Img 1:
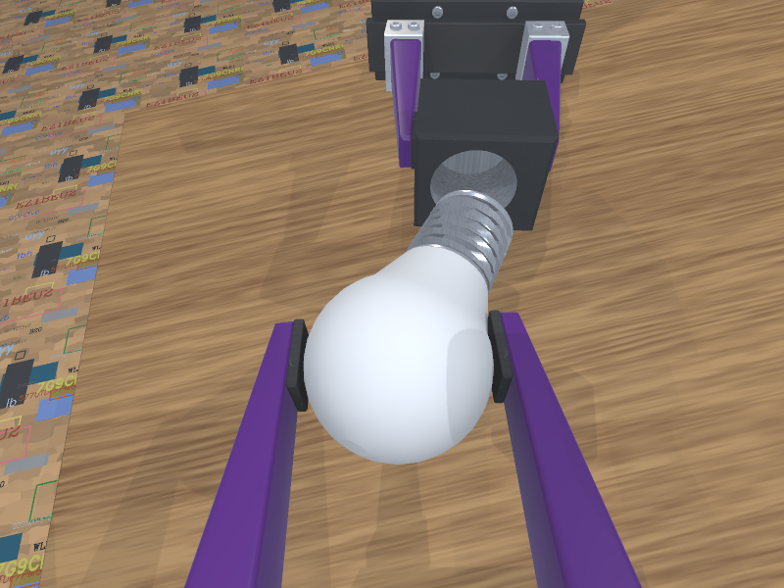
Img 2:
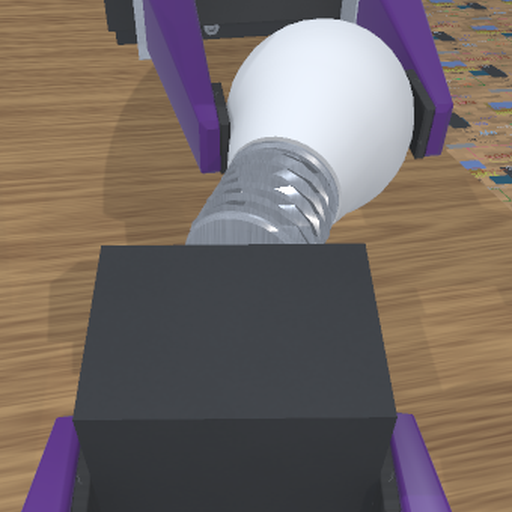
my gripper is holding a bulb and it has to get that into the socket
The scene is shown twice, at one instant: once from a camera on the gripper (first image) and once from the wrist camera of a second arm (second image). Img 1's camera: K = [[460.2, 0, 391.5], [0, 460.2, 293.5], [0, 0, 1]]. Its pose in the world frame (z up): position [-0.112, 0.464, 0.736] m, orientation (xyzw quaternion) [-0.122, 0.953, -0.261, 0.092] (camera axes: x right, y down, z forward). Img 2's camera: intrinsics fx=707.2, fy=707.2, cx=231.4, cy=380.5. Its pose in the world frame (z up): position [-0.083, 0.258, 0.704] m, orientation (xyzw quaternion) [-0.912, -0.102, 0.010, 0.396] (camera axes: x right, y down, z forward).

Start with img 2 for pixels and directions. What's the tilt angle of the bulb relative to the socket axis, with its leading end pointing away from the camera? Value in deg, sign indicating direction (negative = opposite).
-1

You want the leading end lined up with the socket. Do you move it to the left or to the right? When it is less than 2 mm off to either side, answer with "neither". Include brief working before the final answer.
Leading end at (243, 269), socket at (244, 317)
Gap along the axis ≈ 14.8 mm
Pushed straight in, it lands at (244, 325)
Its miss has a component of 0.2 px to the right
Scale that way ≈ 5.56 px/mm
Offset = 0.2 / 5.56 = 0.0 mm
Final answer: neither

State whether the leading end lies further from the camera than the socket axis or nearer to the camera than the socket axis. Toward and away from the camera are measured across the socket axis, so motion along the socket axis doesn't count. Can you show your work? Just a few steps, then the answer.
Img 2: leading end at (243, 269), socket at (244, 317)
Img 1: leading end at (473, 223), socket at (473, 187)
Let g be the gap along the axis, d the offset away from img 2's camera, and s the offset to the right in img 2
s ≈ 0.0 mm
In img 2 it looks 9.4 mm out along the axis: 0.73 g - 0.69 d = 9.4
In img 1 it looks 10.5 mm out along the axis: 0.61 g + 0.78 d - 0.12 s = 10.5
Solving: g = 14.7 mm, d = 1.9 mm
Final answer: Further
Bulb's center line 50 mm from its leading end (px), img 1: (405, 350)
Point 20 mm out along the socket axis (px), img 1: (474, 230)
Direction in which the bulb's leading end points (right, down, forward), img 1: [0.43, -0.71, 0.56]
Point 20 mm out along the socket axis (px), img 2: (242, 243)
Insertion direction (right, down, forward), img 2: [0.01, 0.78, -0.62]
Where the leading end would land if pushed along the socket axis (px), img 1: (472, 192)

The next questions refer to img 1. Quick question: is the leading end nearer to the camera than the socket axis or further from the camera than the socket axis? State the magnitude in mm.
Further, 1.9 mm

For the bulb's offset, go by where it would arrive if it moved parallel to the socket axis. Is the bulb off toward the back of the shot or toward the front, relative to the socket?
Toward the back
